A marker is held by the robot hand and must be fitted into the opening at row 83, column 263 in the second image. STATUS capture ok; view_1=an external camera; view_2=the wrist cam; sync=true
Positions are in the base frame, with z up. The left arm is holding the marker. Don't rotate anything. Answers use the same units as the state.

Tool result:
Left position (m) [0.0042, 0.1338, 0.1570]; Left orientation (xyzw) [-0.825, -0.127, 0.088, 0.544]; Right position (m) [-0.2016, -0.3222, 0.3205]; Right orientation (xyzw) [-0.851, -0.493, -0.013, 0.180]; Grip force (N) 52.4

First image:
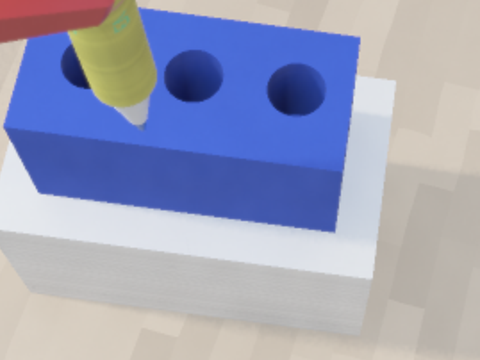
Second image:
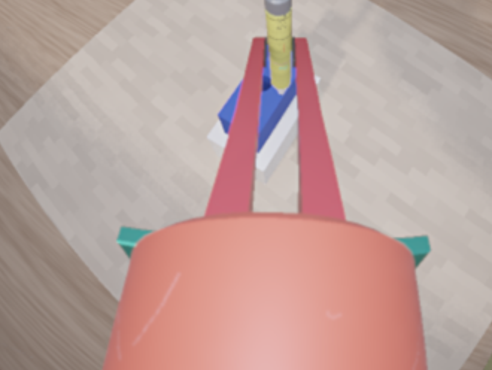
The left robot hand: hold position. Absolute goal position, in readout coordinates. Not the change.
[0.0042, 0.1338, 0.1570]
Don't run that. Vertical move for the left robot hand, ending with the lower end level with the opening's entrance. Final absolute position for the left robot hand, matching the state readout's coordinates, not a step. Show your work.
Now at [0.0042, 0.1338, 0.1570]
Move by [0.0000, 0.0000, -0.0120]
x: 0.0042 + 0.0000 = 0.0042
y: 0.1338 + 0.0000 = 0.1338
z: 0.1570 - 0.0120 = 0.1450
=> [0.0042, 0.1338, 0.1450]
